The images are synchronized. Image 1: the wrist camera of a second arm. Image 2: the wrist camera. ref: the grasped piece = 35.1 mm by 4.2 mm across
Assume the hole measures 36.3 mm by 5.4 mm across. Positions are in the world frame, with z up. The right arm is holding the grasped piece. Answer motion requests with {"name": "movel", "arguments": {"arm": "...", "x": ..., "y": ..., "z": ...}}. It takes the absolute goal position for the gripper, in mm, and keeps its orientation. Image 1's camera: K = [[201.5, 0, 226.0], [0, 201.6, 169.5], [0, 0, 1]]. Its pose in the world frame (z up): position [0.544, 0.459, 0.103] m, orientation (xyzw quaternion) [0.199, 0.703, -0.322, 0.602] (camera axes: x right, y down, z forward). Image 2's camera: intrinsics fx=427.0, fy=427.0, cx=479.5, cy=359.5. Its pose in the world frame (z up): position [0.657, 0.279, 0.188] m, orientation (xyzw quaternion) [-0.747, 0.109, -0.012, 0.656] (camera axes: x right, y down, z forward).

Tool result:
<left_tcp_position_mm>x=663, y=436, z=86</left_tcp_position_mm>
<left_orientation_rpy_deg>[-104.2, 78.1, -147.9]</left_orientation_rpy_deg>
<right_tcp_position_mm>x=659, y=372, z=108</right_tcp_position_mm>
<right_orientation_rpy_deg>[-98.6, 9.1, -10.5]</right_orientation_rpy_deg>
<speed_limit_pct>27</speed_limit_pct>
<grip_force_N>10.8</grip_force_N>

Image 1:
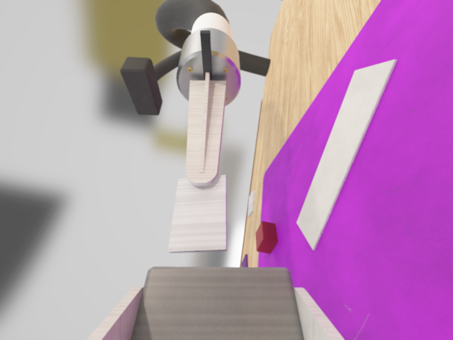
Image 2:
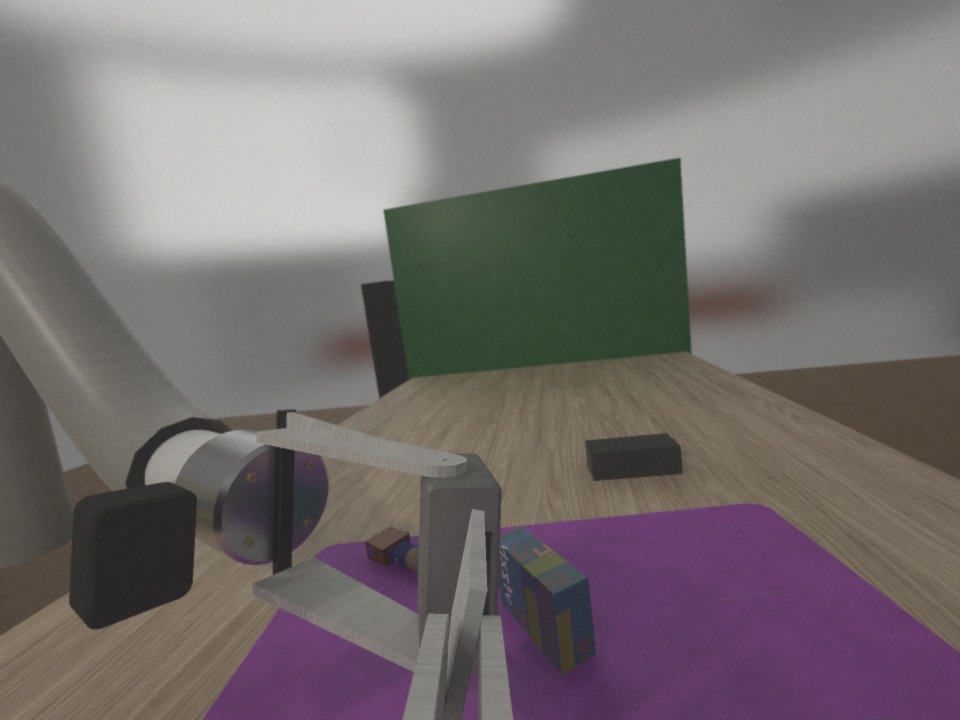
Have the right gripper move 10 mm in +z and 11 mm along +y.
{"name": "movel", "arguments": {"arm": "right", "x": 659, "y": 383, "z": 118}}
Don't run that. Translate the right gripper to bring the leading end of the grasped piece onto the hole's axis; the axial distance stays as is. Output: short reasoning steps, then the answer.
Now at x=659, y=372, z=108
Move by x=5, y=-2, z=-15
x: 659 + 5 = 664
y: 372 - 2 = 370
z: 108 - 15 = 93
Answer: {"name": "movel", "arguments": {"arm": "right", "x": 664, "y": 370, "z": 93}}
